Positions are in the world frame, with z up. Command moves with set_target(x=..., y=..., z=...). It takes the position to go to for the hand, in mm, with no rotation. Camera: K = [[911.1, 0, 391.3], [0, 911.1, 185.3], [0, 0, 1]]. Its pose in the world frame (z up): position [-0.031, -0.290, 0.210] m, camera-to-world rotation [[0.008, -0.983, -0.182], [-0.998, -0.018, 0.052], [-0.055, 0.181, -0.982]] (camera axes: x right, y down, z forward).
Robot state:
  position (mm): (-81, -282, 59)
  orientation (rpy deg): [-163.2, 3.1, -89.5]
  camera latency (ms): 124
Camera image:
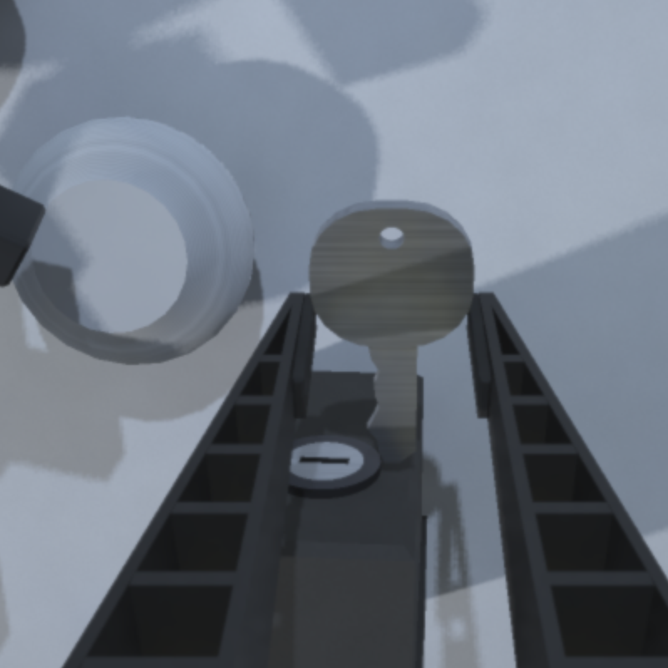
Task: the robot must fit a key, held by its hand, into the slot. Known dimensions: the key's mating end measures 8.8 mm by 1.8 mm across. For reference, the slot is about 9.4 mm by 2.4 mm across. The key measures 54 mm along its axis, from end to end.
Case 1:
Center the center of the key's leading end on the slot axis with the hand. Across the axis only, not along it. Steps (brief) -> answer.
Now at (-81, -282, 59)
Move by (0, 13, -2)
x: -81 + 0 = -81
y: -282 + 13 = -269
z: 59 - 2 = 57
So: set_target(x=-81, y=-269, z=57)

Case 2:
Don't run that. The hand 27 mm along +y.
set_target(x=-81, y=-255, z=59)

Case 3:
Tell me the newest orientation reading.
[-163.2, 3.1, -89.5]
